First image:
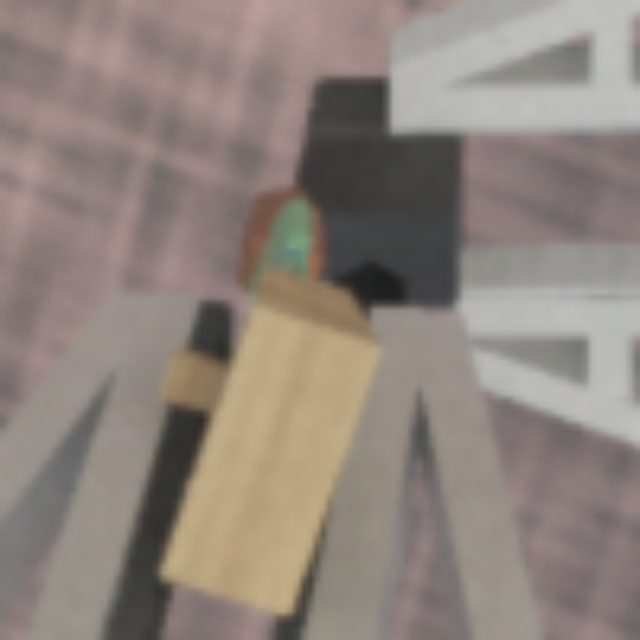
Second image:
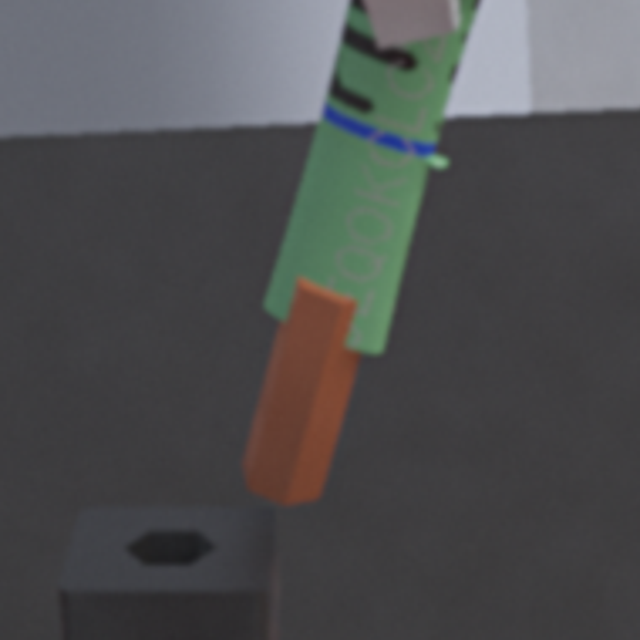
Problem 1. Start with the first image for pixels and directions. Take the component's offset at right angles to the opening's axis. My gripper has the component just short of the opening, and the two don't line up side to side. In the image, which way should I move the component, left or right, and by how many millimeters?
Right, 6.6 mm
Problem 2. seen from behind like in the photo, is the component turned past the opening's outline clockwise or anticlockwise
clockwise
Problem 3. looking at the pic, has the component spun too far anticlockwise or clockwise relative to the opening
clockwise
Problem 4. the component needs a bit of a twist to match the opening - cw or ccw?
ccw
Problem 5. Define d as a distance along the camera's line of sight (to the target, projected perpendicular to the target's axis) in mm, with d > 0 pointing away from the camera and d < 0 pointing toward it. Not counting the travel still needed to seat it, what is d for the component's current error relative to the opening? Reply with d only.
-5.2
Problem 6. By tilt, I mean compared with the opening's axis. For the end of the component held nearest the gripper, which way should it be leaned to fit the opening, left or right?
left
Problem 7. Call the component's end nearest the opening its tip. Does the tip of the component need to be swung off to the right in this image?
Yes.
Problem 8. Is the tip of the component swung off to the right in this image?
No.
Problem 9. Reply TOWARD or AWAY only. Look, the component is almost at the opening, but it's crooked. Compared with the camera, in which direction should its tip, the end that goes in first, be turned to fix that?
TOWARD
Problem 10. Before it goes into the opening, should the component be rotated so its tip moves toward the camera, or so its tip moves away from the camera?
It should be rotated so its tip moves toward the camera.
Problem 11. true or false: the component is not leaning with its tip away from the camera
false
